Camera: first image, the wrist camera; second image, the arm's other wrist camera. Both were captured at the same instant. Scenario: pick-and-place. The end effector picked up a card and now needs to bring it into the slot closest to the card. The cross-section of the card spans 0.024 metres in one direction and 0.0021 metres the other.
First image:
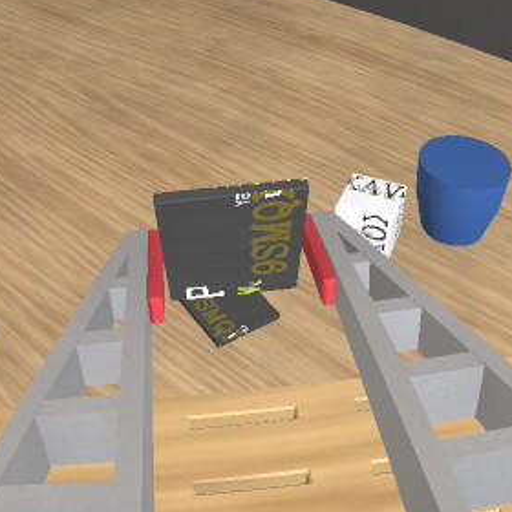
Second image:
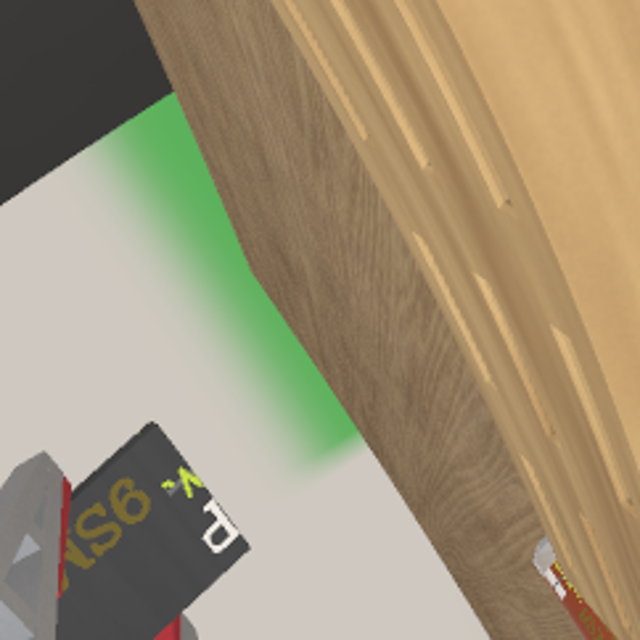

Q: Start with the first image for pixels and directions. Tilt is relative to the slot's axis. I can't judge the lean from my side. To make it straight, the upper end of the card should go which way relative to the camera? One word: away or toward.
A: away
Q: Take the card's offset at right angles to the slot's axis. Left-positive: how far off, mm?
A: 1.5 mm
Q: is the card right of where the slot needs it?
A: no
